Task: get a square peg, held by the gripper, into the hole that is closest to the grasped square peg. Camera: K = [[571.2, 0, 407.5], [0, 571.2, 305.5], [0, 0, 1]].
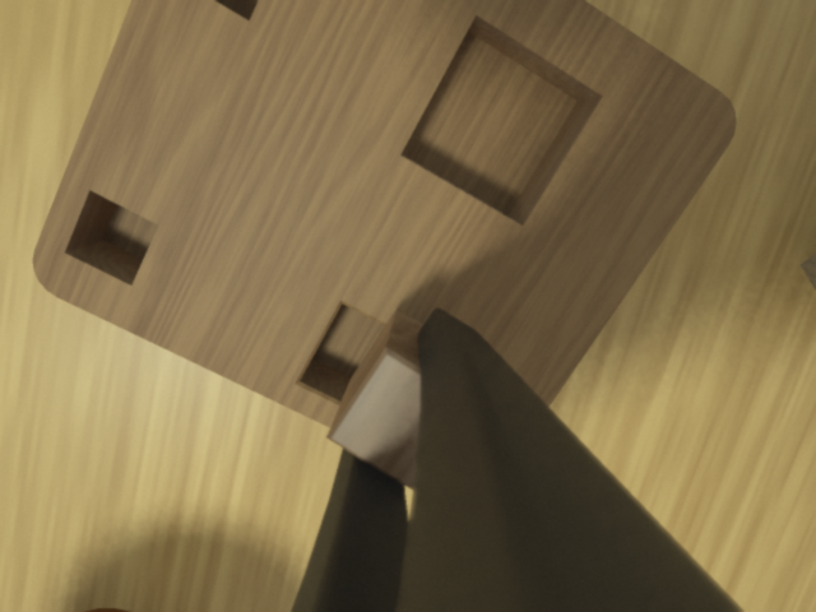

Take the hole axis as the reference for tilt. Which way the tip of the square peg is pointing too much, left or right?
It points too much to the right.

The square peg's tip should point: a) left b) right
a

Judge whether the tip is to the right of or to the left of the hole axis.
right

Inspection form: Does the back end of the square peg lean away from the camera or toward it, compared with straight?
The back end leans 5.0° toward the camera.

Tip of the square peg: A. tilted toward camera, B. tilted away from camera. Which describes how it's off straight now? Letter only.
B

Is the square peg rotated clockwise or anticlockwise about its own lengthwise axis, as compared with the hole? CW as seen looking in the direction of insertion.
clockwise

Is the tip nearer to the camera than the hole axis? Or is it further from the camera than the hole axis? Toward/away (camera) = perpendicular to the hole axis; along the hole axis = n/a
nearer

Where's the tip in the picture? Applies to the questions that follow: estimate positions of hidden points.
[410, 365]

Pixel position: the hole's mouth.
[362, 365]

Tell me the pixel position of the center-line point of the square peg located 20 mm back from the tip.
[406, 397]

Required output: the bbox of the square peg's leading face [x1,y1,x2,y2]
[356, 311, 465, 416]

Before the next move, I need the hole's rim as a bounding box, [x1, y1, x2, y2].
[298, 304, 426, 422]

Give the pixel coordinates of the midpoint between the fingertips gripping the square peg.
[409, 385]

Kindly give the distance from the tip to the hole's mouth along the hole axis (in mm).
3.1

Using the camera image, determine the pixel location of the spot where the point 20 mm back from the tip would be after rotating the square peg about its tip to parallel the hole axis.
[413, 405]

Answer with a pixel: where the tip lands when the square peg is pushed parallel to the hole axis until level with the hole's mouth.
[409, 359]

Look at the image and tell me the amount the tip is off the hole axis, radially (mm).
11.0
